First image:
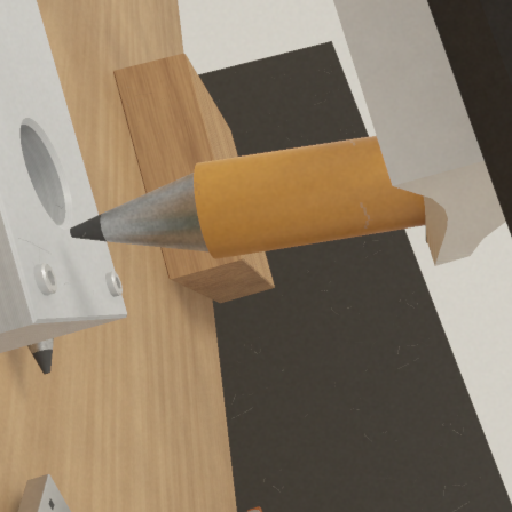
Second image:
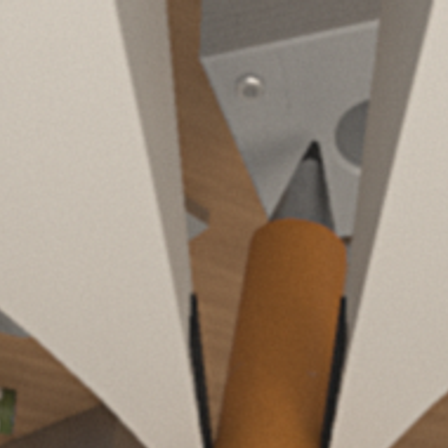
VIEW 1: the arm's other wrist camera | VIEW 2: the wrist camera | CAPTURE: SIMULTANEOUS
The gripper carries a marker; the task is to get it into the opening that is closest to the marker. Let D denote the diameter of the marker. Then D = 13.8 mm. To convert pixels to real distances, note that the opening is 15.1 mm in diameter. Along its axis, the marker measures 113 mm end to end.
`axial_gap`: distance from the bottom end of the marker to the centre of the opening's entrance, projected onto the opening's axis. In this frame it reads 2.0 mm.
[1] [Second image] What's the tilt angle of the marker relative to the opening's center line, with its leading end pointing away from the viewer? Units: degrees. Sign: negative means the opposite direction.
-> +1.4
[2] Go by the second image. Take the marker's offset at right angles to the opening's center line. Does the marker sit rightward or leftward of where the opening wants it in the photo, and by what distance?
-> Leftward, 10.3 mm
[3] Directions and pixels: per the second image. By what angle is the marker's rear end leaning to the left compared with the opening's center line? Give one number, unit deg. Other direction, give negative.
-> +7.1
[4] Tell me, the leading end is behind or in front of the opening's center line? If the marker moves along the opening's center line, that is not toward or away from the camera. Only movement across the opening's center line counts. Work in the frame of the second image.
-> in front
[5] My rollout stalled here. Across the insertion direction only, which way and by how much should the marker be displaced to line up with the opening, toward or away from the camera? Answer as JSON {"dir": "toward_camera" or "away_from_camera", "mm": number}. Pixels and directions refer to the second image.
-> {"dir": "away_from_camera", "mm": 2.1}
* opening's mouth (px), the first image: x=47, y=174
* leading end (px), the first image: x=71, y=232
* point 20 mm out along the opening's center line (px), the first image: x=184, y=138
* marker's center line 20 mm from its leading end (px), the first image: x=214, y=210
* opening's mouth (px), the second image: x=385, y=139
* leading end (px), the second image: x=314, y=144
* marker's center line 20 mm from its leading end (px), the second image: x=297, y=258
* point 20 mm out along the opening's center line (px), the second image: x=388, y=254
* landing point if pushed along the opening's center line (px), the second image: x=314, y=132
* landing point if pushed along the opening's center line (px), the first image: x=57, y=236
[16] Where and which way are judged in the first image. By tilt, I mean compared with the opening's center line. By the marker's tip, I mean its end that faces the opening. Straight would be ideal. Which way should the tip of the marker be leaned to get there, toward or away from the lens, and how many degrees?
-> Toward the lens, 4.0°
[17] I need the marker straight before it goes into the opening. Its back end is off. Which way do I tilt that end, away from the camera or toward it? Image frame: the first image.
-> Away from the camera.
